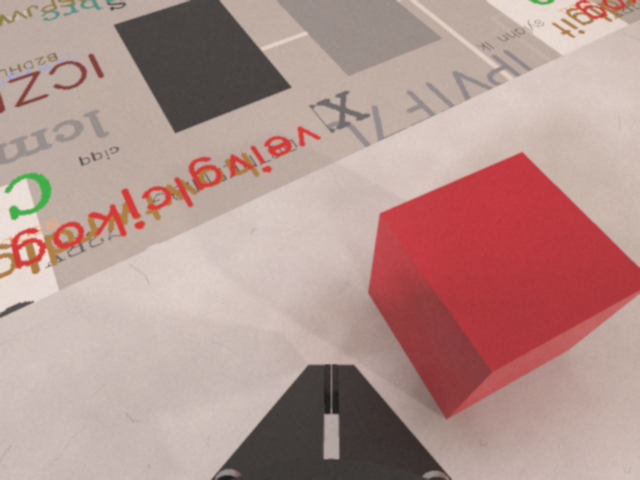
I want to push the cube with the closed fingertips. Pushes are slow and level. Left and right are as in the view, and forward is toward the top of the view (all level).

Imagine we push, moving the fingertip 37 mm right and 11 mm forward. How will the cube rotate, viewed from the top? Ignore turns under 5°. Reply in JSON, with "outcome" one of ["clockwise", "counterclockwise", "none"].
{"outcome": "counterclockwise"}

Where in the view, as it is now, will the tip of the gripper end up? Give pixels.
[440, 341]
